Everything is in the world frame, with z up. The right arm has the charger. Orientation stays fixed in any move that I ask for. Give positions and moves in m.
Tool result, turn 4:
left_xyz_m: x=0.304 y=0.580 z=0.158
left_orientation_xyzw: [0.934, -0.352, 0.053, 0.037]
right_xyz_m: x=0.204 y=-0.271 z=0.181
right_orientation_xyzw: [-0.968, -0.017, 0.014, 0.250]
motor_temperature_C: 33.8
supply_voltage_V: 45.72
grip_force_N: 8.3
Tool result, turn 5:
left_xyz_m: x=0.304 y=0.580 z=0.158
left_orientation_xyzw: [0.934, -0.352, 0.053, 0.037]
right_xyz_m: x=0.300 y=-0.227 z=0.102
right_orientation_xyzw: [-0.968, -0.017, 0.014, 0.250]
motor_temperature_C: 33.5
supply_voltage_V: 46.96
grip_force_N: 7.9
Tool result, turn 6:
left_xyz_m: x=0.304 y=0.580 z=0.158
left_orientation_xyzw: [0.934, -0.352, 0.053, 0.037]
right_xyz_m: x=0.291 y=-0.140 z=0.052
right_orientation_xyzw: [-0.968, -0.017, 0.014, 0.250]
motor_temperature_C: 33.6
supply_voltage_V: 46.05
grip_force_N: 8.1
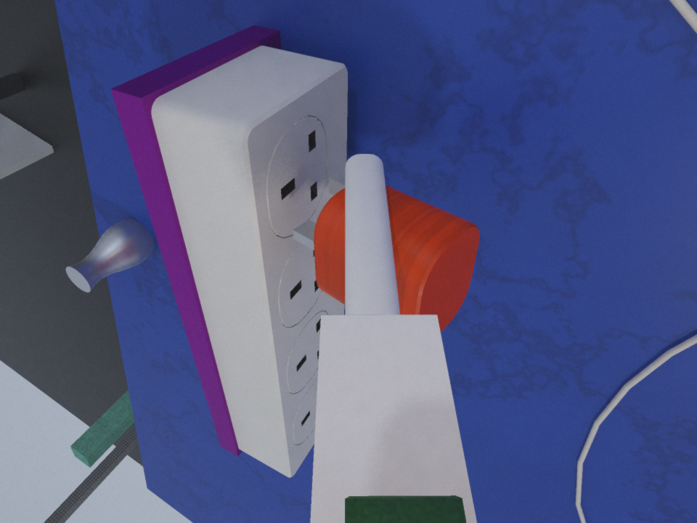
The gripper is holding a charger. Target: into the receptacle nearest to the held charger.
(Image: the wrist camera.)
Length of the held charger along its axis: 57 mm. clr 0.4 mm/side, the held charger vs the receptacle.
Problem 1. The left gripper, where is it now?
x=0.304 y=0.580 z=0.158

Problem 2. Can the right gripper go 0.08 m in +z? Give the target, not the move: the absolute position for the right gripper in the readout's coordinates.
x=0.291 y=-0.140 z=0.132

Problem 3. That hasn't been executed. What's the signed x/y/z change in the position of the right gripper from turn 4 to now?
x=0.087 y=0.131 z=-0.129
